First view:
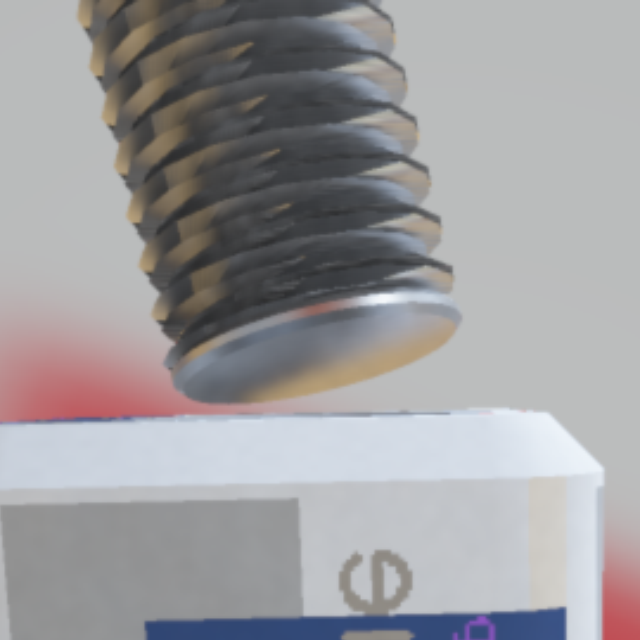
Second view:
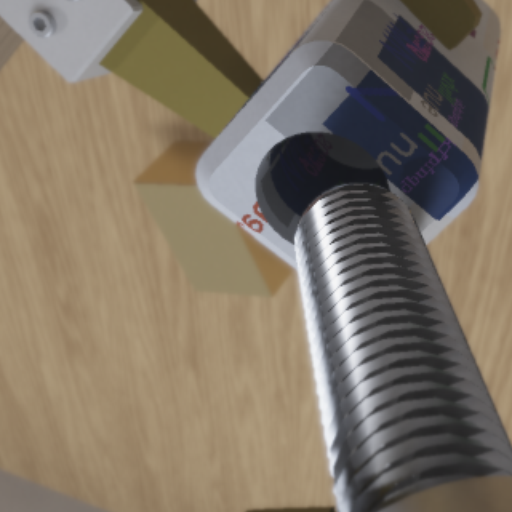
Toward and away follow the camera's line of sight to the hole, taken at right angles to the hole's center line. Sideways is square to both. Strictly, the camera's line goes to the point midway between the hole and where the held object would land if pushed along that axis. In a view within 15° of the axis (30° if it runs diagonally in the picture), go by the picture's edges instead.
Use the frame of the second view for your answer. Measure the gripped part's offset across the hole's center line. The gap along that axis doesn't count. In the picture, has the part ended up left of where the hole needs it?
No
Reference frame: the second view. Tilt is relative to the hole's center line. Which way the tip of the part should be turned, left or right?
It should be turned to the right.
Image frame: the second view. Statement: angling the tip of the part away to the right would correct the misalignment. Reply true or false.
true
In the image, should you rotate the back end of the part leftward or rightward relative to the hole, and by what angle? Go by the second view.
Leftward, 15°
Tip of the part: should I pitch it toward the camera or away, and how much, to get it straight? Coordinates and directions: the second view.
Toward, 8°
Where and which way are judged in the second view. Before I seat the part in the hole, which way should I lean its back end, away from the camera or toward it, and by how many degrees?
Away from the camera, by 8 degrees.
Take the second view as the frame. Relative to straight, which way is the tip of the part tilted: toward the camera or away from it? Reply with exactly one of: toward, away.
away
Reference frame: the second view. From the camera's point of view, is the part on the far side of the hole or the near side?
The far side
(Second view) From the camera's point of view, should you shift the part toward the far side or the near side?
The near side
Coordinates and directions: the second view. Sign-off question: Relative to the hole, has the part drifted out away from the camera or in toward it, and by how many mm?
Out away from the camera, 2.3 mm
